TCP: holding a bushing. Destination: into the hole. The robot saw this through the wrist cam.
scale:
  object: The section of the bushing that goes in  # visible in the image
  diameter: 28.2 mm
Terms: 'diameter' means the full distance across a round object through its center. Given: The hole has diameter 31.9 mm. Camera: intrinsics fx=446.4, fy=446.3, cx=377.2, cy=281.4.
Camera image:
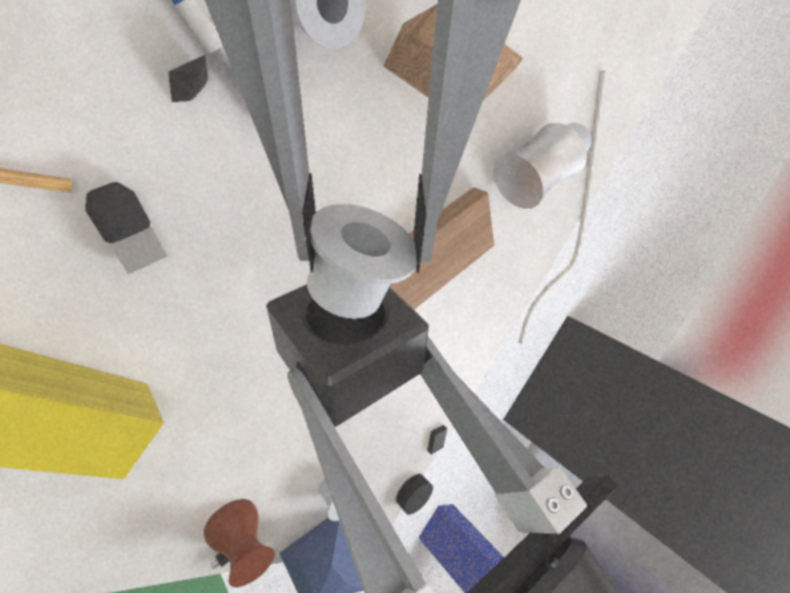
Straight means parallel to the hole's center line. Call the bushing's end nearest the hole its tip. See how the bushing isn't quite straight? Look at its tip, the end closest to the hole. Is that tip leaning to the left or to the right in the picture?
Left
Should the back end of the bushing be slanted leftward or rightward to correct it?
It should be slanted leftward.
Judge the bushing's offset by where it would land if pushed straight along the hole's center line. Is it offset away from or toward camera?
Toward
